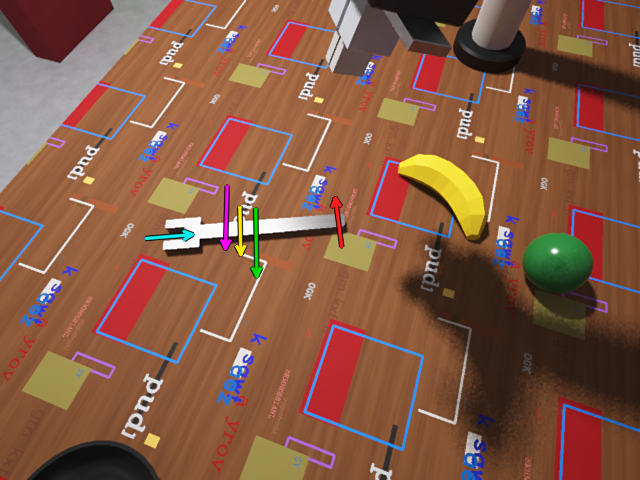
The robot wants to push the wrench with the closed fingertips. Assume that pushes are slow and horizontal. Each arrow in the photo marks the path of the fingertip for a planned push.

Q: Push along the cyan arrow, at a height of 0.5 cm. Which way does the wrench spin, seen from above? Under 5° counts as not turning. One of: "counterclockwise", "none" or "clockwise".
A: none

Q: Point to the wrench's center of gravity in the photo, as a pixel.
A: (247, 229)
